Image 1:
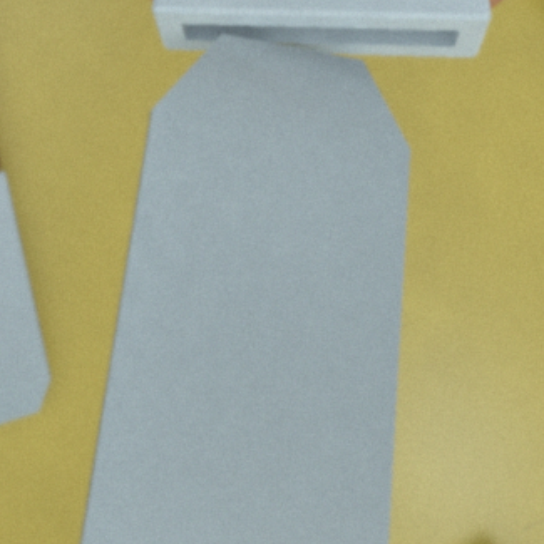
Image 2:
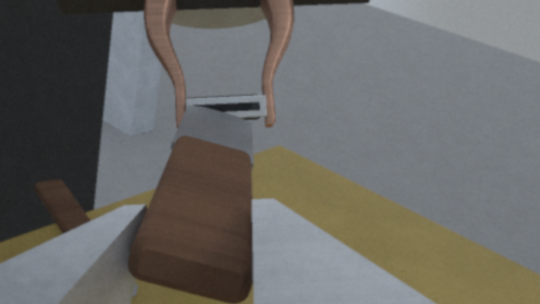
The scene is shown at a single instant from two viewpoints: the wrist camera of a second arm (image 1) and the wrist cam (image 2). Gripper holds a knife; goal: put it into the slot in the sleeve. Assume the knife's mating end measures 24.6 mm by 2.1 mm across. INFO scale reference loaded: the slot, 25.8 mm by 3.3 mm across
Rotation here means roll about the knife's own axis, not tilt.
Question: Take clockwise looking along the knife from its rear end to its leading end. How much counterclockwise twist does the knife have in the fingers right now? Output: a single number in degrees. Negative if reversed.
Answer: -18
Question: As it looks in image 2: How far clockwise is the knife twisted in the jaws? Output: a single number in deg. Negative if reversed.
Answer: 18
